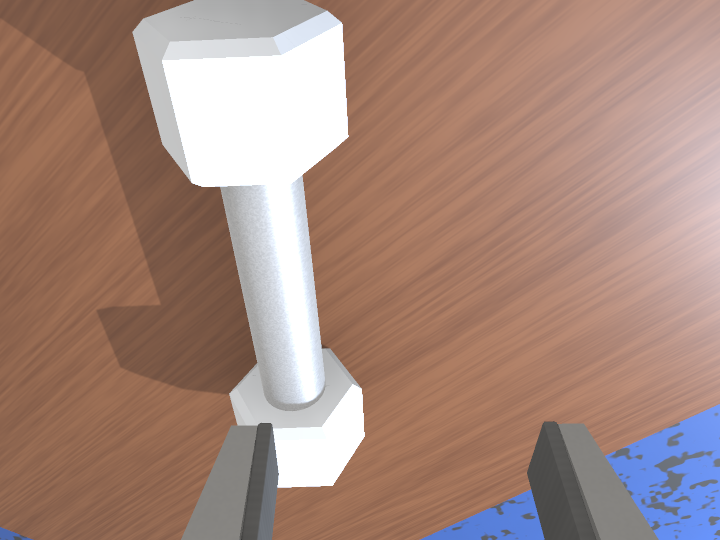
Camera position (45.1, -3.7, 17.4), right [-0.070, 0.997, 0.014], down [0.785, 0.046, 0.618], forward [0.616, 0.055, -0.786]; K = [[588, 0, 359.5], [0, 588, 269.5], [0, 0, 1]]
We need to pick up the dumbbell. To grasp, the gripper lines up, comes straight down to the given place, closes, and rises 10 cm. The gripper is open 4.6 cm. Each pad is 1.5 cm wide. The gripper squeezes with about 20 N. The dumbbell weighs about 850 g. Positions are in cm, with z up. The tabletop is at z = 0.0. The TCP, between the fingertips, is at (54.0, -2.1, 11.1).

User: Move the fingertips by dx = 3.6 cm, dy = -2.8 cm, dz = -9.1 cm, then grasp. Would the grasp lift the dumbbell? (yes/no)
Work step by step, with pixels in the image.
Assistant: Open fingertips: (219, 278) and (357, 277)
Their height above the table: 2.0 cm
Way in: clear.
The fingers overlap it by 1.4 cm from their tips.
Width at the pads: 2.4 cm
Once gripped, the pads press on it head-on.
Weight: about 850 g
Center of mass: (278, 286), 0.2 cm horizontally from the middle of where it's gripped
The pads can hold that.
Answer: yes

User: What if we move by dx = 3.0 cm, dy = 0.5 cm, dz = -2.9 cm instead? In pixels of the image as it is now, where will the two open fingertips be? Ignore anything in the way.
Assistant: (309, 419) and (494, 419)

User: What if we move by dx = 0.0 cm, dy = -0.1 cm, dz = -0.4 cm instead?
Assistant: (273, 427) and (523, 426)

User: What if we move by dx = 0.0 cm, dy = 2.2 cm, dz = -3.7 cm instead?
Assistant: (386, 311) and (585, 311)

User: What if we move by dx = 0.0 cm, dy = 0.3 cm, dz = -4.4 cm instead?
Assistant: (306, 289) and (500, 289)

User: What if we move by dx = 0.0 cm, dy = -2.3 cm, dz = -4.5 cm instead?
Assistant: (196, 283) and (391, 282)
